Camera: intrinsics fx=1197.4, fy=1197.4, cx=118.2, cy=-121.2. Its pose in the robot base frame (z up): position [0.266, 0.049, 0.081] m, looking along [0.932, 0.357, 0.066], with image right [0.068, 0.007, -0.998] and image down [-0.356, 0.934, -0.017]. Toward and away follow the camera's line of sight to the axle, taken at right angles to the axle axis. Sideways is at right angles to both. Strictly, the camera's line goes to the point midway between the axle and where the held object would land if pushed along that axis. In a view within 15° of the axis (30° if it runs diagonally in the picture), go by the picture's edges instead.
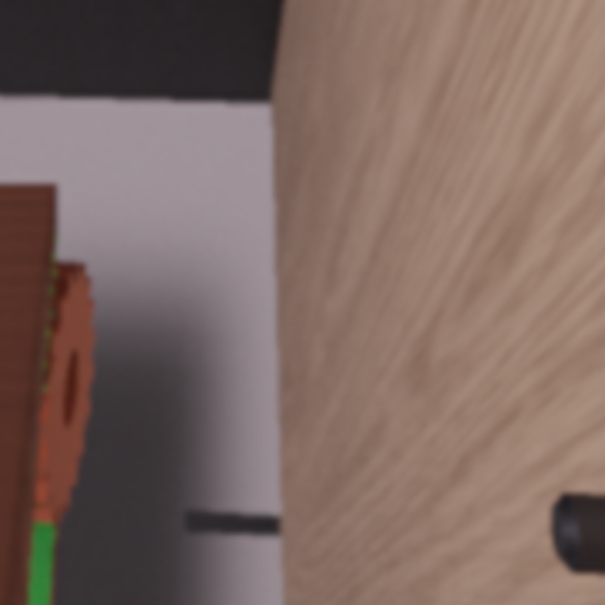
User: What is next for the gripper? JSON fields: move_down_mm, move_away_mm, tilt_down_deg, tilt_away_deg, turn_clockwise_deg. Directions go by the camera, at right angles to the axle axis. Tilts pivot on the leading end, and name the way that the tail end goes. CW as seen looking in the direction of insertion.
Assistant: {"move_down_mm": 10.3, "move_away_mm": -14.1, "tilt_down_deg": 3, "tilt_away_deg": -5, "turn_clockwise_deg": 0}
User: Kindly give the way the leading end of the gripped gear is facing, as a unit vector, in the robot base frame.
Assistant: [-0.10, -0.02, -0.99]
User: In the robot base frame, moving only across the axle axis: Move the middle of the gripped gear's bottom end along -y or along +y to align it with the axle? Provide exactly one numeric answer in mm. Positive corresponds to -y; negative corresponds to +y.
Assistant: 3.0
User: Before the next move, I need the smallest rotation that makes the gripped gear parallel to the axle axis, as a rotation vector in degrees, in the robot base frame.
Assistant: [1, -6, 0]
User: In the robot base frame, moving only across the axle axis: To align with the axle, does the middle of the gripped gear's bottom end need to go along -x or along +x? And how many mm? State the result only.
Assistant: -x, 17.2 mm
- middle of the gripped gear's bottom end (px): (71, 388)
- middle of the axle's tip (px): (556, 531)
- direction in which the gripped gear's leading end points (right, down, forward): [0.98, 0.03, -0.17]
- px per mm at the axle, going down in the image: 13.0
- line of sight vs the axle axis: 75°
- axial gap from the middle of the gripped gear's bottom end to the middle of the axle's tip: 44.8 mm
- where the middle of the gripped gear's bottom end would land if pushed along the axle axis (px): (507, 408)
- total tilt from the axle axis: 6°
